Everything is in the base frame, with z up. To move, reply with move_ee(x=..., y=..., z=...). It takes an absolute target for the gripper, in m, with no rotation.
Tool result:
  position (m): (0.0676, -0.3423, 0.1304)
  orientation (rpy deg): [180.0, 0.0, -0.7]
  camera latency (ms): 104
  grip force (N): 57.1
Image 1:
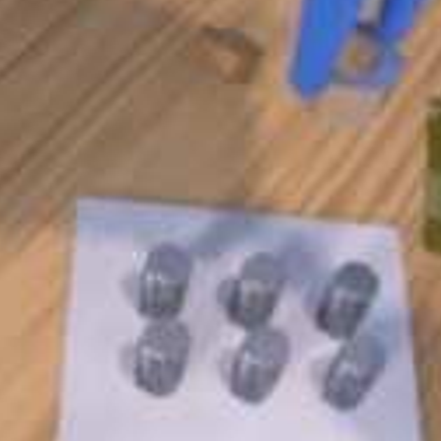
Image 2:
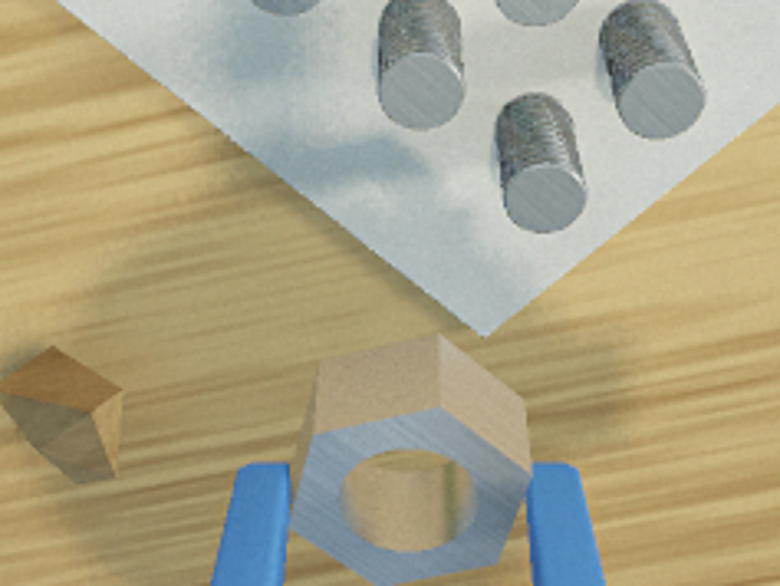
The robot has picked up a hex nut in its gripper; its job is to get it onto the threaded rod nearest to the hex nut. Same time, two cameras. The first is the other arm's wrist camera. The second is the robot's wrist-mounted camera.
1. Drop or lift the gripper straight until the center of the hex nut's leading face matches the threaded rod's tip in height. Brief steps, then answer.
Now at (0.0676, -0.3423, 0.1304)
Move by (0.0000, 0.0000, -0.0876)
x: 0.0676 + 0.0000 = 0.0676
y: -0.3423 + 0.0000 = -0.3423
z: 0.1304 - 0.0876 = 0.0428
So: move_ee(x=0.0676, y=-0.3423, z=0.0428)
